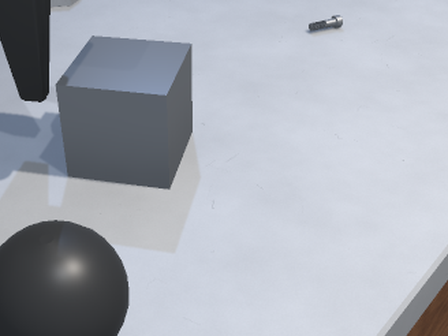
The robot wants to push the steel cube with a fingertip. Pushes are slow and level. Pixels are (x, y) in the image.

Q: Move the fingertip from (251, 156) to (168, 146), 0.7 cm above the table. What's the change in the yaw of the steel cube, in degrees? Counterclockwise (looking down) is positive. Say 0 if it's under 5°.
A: 0
